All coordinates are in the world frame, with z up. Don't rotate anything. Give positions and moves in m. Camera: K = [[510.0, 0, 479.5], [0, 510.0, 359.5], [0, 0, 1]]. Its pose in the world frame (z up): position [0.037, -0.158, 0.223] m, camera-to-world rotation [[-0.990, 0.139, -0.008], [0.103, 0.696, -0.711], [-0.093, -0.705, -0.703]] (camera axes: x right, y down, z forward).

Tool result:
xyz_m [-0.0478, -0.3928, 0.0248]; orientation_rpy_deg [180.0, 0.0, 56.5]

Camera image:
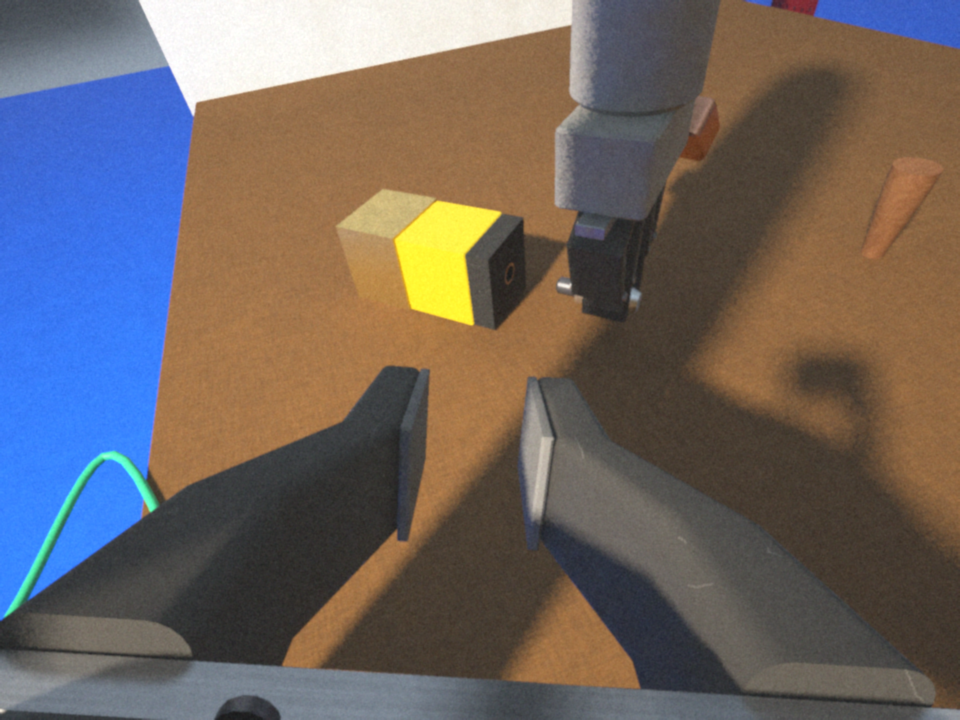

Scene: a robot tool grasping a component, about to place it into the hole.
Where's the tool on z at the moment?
0.0248 m

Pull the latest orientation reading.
[180.0, 0.0, 56.5]
